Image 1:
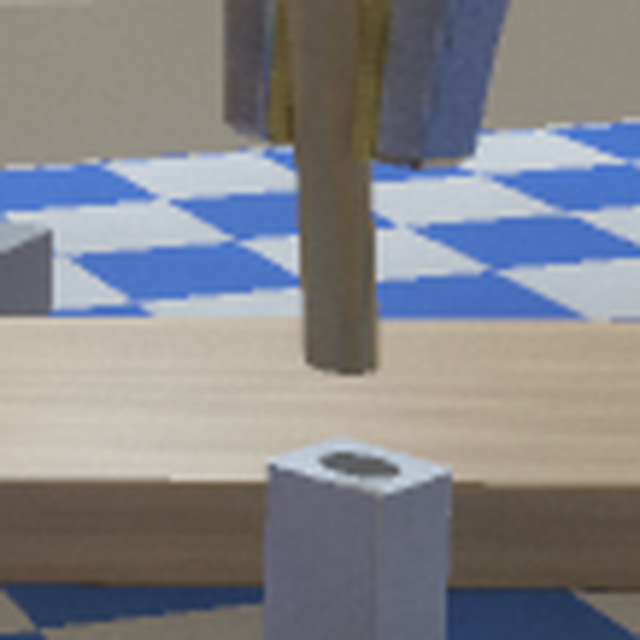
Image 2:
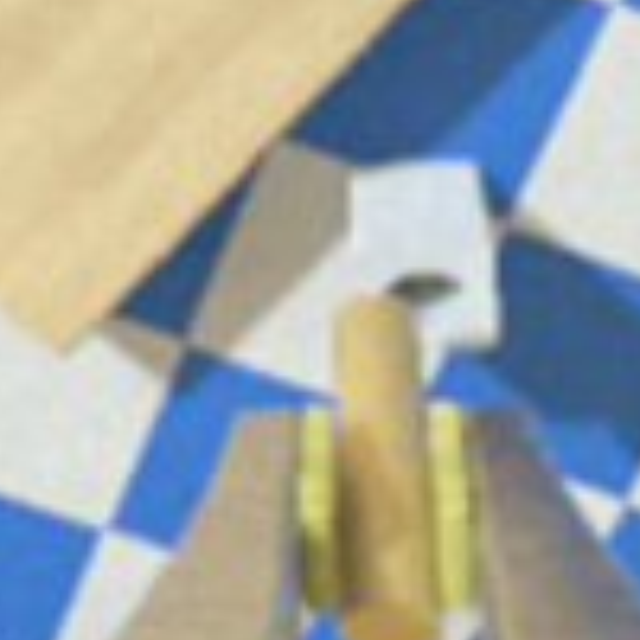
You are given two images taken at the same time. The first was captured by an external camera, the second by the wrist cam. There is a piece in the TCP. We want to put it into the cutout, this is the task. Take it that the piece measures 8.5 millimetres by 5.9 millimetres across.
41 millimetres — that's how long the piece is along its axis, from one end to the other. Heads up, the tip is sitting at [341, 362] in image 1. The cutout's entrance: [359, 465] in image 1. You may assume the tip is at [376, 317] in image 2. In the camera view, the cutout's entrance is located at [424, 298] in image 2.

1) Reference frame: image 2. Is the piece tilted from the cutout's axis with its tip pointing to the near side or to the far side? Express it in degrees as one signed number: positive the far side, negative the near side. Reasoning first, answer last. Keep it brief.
Tip at [376, 317]
30 mm back along its center line: [386, 529]
If it were straight, that would be at [384, 495]
The difference has a component of 36.5 px to the far side
At about 10.13 px/mm, that's 36.5 / 10.13 = 3.6 mm
Its tail end leans asin(3.6 / 30) = 7° that way, so its tip points to the near side
=> -7
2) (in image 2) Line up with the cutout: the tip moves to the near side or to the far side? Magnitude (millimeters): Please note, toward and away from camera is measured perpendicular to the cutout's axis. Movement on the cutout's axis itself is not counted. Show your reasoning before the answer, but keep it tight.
Image 2: tip at [376, 317], cutout at [424, 298]
Image 1: tip at [341, 362], cutout at [359, 465]
Let g be the gap along the axis, d the offset away from image 2's camera, and s the offset to the right in image 2
s ≈ -5.0 mm
In image 2 it looks 1.4 mm out along the axis: 0.48 g + 0.88 d + 0.03 s = 1.4
In image 1 it looks 10.3 mm out along the axis: 0.95 g - 0.25 d - 0.19 s = 10.3
Solving: g = 9.0 mm, d = -3.2 mm
=> far side, 3.2 mm
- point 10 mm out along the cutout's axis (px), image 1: [363, 369]
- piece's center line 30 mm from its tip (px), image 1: [329, 77]
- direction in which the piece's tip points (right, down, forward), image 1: [0.10, 0.94, 0.34]
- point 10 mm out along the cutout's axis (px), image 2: [429, 347]
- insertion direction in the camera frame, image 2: [0.04, -0.35, 0.94]
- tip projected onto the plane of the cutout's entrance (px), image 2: [374, 275]
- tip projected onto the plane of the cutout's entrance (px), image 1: [338, 447]
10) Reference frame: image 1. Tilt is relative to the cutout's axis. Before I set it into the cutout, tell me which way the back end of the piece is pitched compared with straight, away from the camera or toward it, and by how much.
Toward the camera by 6°
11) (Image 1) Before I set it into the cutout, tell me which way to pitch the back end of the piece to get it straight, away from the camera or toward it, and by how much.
Away from the camera by 6°
